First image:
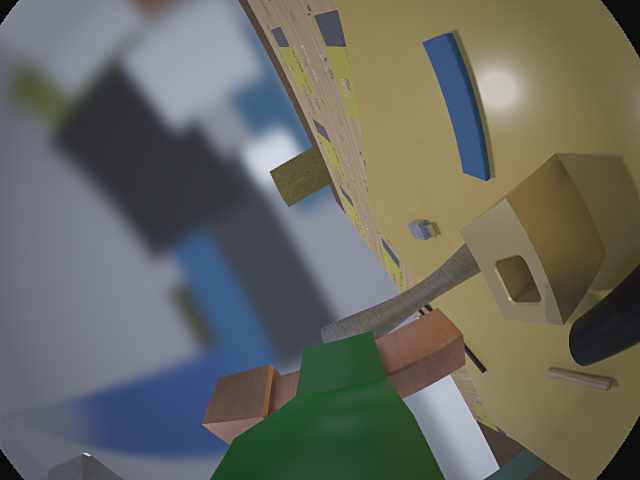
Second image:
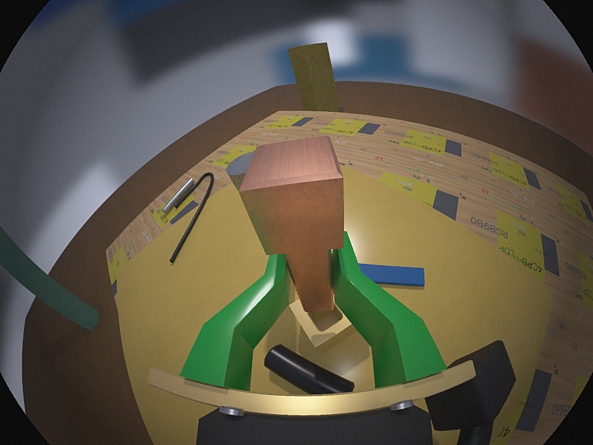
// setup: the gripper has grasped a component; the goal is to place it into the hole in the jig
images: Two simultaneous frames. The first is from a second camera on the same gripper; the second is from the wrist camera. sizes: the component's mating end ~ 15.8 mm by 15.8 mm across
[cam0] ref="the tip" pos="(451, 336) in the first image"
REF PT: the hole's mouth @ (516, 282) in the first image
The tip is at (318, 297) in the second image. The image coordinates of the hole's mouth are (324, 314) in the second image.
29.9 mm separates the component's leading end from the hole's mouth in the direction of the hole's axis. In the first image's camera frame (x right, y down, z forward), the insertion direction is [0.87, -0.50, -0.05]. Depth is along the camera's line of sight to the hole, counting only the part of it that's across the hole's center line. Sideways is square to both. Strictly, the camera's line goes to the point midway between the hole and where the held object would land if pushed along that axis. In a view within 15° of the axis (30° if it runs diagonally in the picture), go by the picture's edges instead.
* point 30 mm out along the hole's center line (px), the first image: (452, 336)
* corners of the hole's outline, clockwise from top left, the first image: (492, 263), (521, 255), (542, 304), (511, 303)
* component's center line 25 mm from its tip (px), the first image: (378, 374)
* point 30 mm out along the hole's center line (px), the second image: (318, 298)
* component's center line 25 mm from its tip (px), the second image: (313, 274)
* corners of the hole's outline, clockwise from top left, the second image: (306, 311), (328, 296), (343, 316), (320, 332)
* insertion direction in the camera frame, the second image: [0.22, 0.66, 0.71]
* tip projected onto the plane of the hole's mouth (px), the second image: (324, 313)
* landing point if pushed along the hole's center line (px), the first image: (515, 282)

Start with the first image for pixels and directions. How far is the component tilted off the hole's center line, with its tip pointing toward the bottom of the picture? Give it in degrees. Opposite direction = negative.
+4

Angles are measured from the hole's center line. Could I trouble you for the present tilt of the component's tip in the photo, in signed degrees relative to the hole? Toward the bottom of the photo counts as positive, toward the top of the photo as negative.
+4°

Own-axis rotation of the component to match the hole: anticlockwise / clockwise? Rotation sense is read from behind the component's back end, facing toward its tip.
anticlockwise

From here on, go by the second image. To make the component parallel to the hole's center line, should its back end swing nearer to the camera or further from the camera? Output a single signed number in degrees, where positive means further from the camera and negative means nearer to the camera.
-1

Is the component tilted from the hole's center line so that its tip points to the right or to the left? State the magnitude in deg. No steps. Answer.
4° left

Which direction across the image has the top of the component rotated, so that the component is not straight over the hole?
Right
